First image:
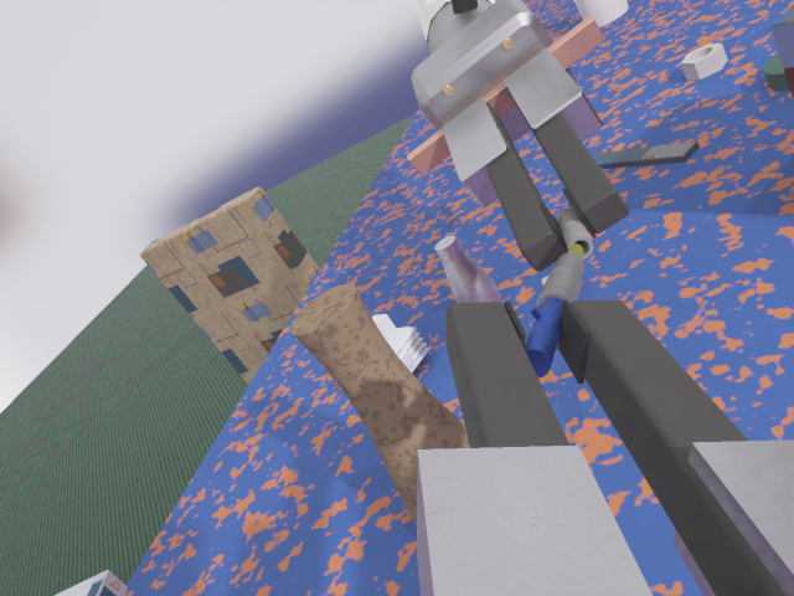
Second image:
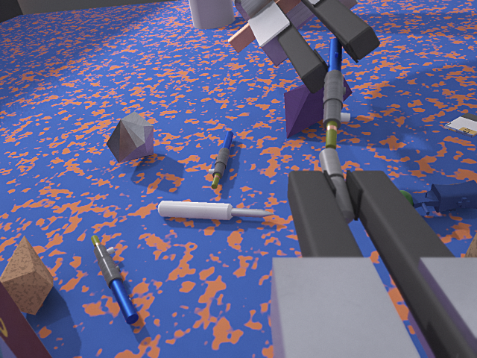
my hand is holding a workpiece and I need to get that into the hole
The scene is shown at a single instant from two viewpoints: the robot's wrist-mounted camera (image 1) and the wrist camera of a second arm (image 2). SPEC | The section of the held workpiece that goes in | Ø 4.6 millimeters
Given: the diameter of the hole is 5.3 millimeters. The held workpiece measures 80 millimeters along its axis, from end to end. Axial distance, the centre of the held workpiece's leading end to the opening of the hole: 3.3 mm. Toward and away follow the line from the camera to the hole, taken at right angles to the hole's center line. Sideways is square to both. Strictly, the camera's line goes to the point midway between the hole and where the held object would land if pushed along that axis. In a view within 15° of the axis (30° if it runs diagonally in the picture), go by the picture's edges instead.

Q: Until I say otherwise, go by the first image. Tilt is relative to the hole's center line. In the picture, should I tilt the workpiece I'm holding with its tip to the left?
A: Yes
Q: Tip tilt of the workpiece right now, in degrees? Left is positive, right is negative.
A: -12°
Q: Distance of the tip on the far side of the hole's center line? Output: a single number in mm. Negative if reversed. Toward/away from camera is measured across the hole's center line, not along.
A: -0.9
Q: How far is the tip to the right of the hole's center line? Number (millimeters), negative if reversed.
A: -1.7
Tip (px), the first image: (575, 250)
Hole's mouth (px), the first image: (580, 248)
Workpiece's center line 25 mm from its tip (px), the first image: (566, 277)
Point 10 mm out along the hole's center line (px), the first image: (585, 258)
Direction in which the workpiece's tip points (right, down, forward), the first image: [0.34, -0.36, 0.87]
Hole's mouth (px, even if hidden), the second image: (328, 155)
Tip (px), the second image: (330, 148)
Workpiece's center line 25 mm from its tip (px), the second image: (332, 109)
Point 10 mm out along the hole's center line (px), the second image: (324, 140)
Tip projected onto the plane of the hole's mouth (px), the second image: (332, 152)
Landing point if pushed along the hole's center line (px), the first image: (574, 247)
